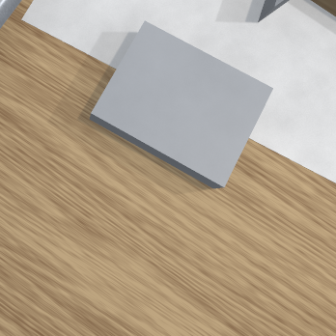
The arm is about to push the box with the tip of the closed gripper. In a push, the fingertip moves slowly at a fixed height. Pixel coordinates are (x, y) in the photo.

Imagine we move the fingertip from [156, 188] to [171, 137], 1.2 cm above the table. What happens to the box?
It slides along with almost no turn.
